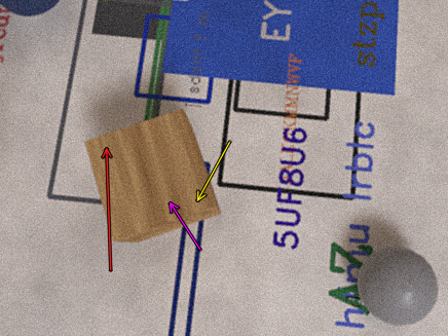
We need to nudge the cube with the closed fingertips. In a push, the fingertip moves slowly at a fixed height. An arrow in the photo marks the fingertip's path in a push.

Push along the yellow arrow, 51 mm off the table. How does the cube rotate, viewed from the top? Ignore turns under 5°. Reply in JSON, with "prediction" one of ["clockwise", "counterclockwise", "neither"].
{"prediction": "clockwise"}
